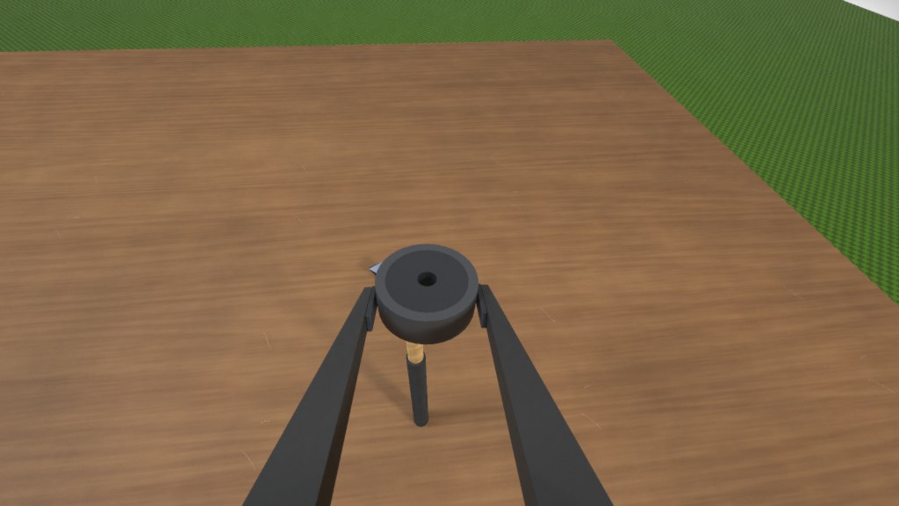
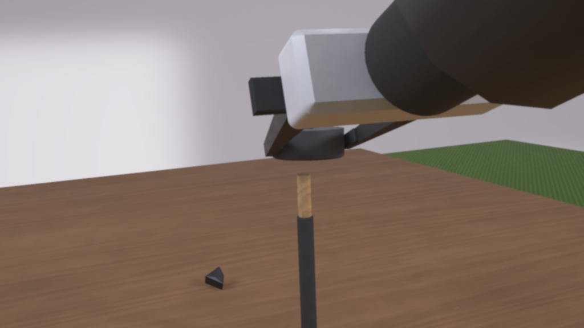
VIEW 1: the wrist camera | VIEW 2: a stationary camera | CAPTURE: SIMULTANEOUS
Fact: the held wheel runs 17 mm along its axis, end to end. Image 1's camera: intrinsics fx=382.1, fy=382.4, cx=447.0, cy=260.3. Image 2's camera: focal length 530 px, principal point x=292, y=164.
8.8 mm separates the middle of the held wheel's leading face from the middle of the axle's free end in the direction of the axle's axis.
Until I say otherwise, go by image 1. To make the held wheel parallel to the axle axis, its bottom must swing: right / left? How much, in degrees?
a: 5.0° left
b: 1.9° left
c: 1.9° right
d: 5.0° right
c
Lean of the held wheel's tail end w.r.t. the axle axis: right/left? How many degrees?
Right, 1.9°
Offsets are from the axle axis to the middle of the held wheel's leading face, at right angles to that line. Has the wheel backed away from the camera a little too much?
Yes
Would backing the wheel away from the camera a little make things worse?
Yes
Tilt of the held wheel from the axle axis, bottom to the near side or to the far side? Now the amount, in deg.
Near side, 3.1°
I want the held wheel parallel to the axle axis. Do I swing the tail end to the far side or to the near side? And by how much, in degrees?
Near side, 3.1°
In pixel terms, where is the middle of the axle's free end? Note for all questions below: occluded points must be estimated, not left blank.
x=413, y=330
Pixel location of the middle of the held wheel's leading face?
x=426, y=304
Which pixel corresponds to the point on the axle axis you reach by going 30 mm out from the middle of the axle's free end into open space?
x=410, y=289
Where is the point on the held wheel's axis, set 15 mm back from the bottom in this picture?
x=427, y=281
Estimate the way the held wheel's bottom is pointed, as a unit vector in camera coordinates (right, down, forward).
[-0.05, 0.70, 0.71]
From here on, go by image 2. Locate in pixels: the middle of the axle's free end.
x=303, y=174
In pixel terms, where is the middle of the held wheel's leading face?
x=308, y=156
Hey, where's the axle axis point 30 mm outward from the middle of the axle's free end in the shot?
x=301, y=123
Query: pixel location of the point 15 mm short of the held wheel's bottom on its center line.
x=307, y=131
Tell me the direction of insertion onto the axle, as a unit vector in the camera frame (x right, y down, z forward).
[0.04, 0.98, 0.19]
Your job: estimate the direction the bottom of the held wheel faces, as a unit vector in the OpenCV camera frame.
[0.03, 0.99, 0.12]
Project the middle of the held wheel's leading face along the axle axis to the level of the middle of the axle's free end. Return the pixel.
x=308, y=171
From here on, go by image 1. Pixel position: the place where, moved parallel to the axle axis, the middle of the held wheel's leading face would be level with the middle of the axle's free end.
x=427, y=315
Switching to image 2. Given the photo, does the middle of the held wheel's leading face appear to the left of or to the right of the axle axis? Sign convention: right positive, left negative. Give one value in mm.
3.3
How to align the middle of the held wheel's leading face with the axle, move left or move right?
Left
